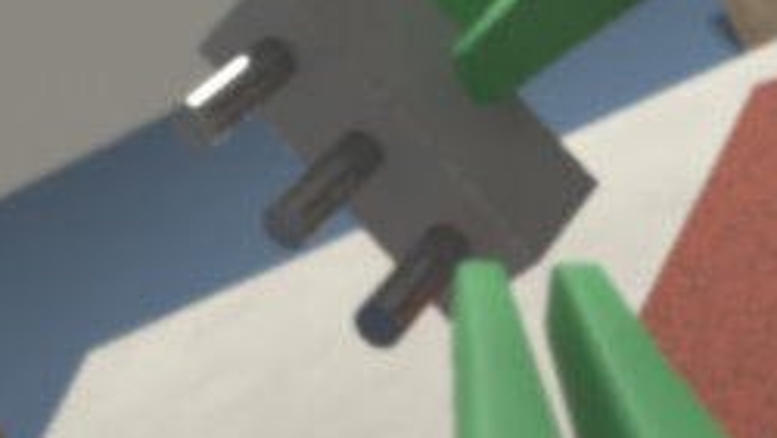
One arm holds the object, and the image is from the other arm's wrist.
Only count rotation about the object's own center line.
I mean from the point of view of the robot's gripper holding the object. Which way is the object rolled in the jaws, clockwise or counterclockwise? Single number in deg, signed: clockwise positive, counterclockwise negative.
19
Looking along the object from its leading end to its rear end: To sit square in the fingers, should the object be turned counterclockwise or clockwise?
clockwise
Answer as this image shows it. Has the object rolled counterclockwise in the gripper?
yes
